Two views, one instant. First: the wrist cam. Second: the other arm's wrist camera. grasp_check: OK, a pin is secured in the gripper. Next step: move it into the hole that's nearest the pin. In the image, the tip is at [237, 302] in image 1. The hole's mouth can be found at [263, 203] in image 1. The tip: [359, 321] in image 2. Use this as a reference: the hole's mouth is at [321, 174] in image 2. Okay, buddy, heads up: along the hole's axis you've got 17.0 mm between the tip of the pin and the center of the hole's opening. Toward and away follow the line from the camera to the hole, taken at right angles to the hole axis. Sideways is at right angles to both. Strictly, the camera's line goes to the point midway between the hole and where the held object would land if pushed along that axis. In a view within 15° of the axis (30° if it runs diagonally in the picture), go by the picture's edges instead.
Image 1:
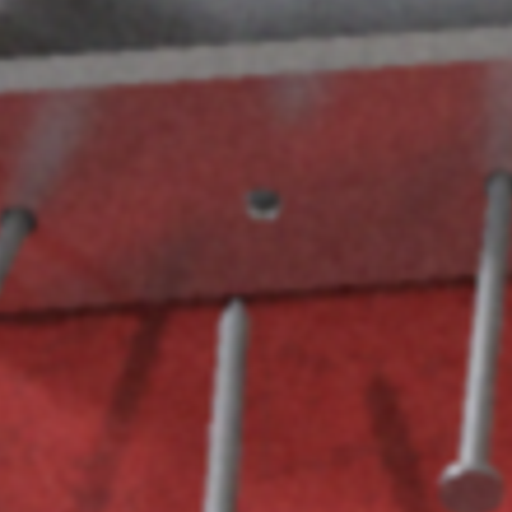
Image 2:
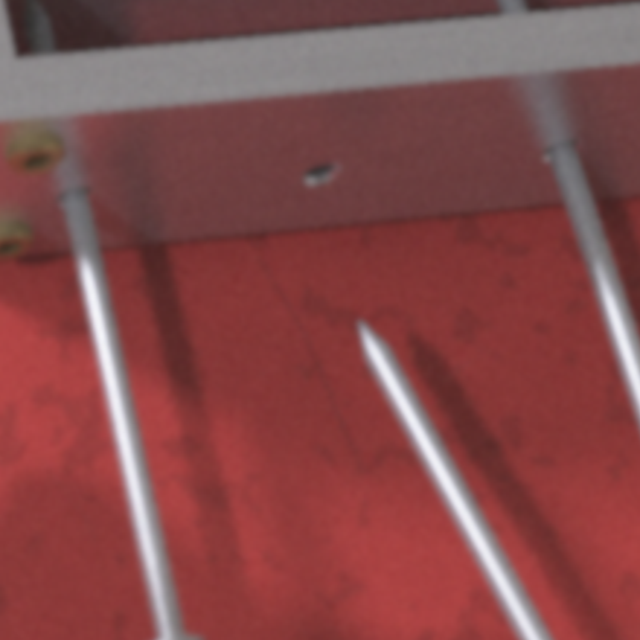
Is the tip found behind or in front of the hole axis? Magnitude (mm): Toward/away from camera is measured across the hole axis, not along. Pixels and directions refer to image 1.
Behind, 0.6 mm

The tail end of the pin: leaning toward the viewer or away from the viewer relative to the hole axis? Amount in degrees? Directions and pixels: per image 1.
Toward, 11 deg

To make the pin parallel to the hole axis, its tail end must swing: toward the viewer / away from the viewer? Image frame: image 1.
Away

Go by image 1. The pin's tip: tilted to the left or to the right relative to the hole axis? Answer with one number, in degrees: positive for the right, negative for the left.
-5
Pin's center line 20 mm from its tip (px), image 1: [229, 404]
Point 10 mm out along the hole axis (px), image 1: [247, 257]
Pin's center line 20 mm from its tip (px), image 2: [450, 485]
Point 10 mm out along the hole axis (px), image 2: [344, 258]
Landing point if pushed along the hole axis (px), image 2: [319, 177]
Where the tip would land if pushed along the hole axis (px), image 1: [264, 208]

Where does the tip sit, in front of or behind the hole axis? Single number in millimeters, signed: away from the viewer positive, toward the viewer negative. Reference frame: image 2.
+0.6

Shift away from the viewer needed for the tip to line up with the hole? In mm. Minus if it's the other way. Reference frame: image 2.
-0.6

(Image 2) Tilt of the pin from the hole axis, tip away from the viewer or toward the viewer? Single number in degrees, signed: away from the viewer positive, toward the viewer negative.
+4
